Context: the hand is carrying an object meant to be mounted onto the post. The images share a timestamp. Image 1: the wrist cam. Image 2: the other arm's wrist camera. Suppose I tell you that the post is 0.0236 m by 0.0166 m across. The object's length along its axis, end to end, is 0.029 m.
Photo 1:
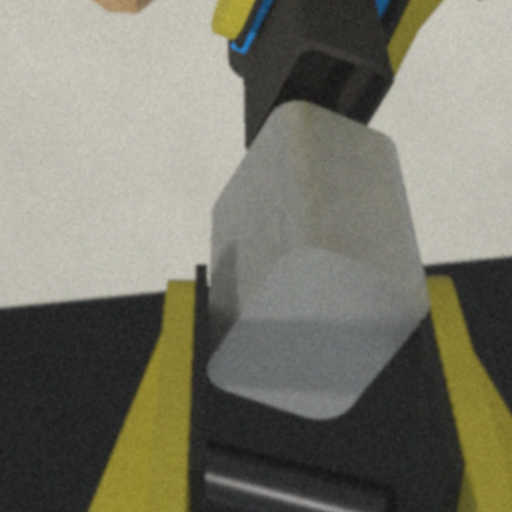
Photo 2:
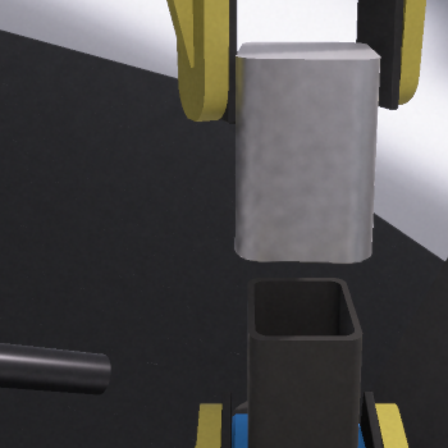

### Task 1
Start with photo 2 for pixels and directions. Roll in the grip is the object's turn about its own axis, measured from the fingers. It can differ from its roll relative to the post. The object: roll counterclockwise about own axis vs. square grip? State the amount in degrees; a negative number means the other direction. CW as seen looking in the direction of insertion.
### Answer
-27
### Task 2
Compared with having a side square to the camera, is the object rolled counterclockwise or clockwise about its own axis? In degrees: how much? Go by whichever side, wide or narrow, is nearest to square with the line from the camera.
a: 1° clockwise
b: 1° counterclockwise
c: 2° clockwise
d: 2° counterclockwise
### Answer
d
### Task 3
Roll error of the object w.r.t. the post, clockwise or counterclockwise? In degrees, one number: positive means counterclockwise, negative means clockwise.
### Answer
-3
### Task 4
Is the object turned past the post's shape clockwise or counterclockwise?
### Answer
clockwise
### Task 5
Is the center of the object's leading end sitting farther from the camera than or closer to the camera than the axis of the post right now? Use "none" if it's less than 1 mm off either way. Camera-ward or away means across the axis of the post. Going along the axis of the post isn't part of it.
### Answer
farther
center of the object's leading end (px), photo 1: (302, 182)
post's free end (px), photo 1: (318, 112)
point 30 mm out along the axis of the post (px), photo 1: (336, 249)
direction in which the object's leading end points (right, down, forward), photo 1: [0.00, -0.49, 0.87]
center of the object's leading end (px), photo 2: (301, 233)
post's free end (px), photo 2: (301, 306)
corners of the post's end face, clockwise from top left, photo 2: (247, 277), (344, 277), (365, 340), (248, 340)
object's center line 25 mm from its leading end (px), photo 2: (305, 78)
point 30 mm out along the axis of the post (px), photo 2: (304, 117)
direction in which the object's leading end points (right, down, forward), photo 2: [0.00, 0.97, 0.24]
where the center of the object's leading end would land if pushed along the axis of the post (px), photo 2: (300, 289)
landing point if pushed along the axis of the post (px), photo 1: (298, 141)
